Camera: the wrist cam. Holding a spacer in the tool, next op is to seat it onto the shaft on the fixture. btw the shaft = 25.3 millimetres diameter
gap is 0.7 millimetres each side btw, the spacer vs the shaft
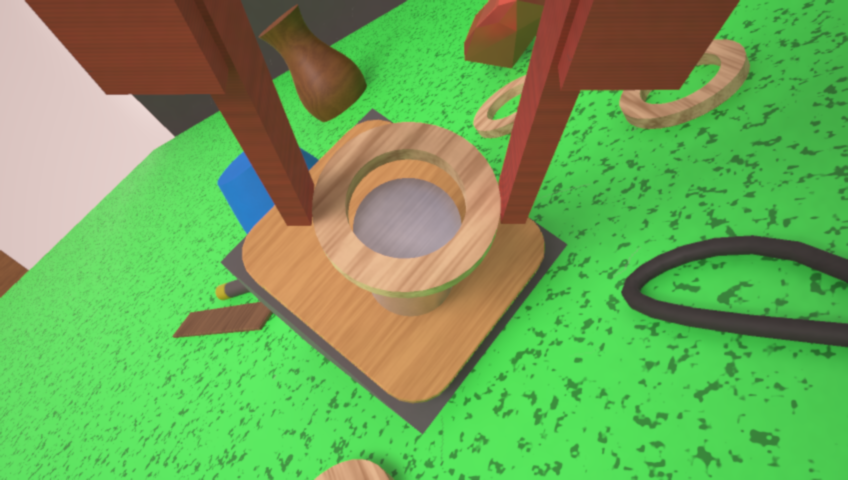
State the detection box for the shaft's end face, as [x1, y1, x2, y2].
[353, 177, 461, 277]
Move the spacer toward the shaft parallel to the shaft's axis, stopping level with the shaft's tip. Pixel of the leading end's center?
x=407, y=218
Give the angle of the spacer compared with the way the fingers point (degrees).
2.0 deg
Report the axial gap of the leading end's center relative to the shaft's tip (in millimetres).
4.3 mm
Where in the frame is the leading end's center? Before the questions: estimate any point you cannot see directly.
x=407, y=210
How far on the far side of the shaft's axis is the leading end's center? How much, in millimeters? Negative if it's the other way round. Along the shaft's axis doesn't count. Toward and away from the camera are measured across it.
+2.0
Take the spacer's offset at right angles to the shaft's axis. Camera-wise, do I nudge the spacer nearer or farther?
nearer
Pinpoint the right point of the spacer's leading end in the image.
x=497, y=202
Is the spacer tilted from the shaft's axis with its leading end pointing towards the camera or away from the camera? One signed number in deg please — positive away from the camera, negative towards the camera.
-1.3
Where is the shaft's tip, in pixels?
x=407, y=226
